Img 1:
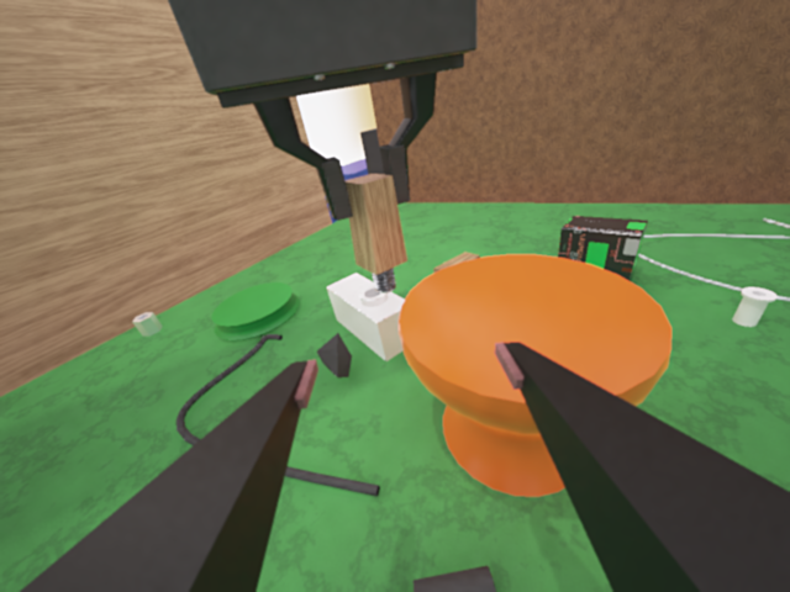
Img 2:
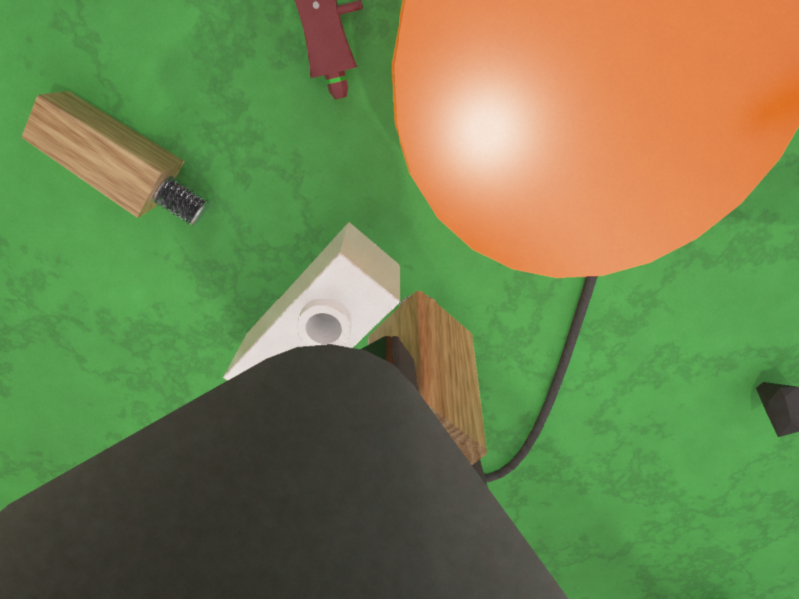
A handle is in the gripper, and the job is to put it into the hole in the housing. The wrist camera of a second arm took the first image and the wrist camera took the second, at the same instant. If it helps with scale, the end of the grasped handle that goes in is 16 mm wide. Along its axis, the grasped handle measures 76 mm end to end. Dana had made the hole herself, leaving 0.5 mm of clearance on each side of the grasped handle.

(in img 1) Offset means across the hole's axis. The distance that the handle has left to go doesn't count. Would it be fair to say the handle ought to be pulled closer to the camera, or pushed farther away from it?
pushed
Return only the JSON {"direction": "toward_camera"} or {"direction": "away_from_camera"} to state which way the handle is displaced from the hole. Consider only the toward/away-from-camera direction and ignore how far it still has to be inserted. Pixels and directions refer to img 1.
{"direction": "toward_camera"}
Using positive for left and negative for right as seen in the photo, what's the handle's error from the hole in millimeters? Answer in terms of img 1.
-10.8 mm
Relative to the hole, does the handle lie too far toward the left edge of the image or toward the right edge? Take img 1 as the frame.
It lies too far toward the right edge.
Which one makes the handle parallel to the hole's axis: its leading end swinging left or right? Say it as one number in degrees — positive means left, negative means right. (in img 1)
-2.0
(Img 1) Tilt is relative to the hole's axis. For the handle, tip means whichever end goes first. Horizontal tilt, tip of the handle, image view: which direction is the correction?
Right
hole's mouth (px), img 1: (373, 292)
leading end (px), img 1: (385, 288)
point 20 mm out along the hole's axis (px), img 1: (368, 273)
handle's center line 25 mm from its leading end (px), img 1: (380, 256)
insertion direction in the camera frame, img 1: [0.16, 0.84, 0.51]
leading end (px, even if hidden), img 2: (418, 310)
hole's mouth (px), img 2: (323, 329)
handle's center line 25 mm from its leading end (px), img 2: (420, 344)
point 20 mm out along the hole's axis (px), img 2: (316, 353)
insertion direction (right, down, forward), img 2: [0.00, -0.47, 0.88]
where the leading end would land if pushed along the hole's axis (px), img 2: (416, 278)
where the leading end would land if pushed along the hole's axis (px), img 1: (392, 320)
